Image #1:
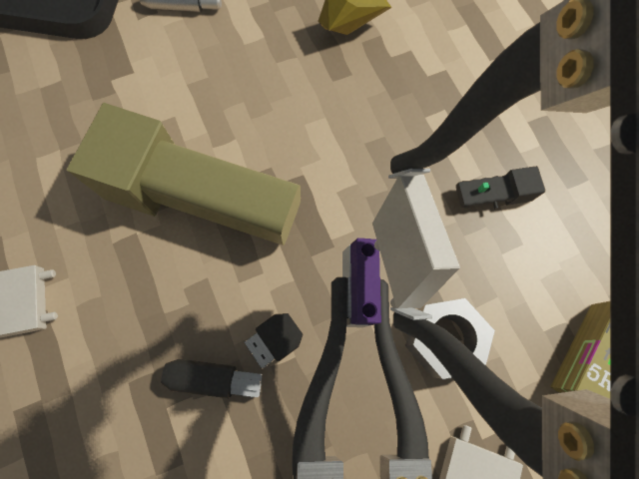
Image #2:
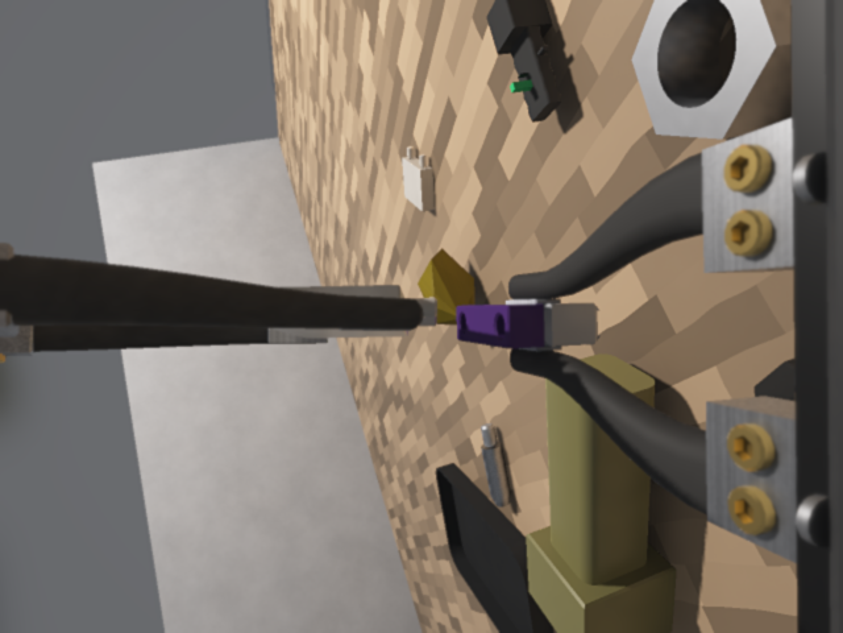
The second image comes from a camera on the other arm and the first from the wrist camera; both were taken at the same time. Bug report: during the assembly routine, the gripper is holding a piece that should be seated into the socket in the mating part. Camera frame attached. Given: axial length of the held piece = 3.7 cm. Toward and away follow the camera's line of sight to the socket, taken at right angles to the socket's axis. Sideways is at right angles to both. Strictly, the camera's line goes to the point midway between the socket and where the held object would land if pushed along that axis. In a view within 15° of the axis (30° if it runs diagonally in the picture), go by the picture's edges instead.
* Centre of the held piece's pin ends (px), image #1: (387, 274)
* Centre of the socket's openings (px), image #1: (368, 279)
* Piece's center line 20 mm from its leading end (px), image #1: (407, 246)
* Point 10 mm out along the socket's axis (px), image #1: (377, 274)
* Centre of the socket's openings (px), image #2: (479, 325)
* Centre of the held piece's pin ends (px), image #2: (436, 313)
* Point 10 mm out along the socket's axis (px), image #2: (441, 326)
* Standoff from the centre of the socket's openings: 11.1 mm
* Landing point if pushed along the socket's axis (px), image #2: (478, 311)
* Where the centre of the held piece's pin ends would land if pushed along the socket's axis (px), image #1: (376, 279)
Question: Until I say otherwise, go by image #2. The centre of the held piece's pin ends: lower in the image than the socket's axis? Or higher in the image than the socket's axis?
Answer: Higher
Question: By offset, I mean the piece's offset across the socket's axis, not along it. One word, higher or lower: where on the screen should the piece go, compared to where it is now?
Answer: lower
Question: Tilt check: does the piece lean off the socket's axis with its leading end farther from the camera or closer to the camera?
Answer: Closer
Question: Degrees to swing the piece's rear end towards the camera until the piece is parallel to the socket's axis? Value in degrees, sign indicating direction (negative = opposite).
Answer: +17
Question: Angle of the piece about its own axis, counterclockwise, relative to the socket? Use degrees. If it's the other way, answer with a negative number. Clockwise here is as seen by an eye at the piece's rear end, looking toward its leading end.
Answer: +7
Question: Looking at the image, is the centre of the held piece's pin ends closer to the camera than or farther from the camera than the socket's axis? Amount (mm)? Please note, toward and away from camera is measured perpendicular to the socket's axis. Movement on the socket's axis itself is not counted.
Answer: 0.1 mm closer
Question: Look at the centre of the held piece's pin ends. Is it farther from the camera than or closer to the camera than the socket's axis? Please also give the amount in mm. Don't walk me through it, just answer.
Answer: 0.1 mm closer
